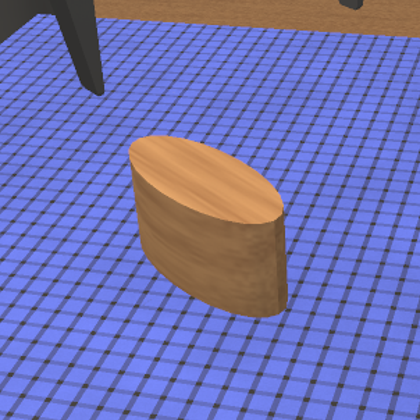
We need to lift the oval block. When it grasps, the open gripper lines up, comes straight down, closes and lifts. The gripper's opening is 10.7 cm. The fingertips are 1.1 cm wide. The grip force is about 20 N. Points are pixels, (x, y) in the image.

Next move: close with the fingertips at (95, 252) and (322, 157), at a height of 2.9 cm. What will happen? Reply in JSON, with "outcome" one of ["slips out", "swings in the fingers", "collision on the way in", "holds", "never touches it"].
{"outcome": "holds"}
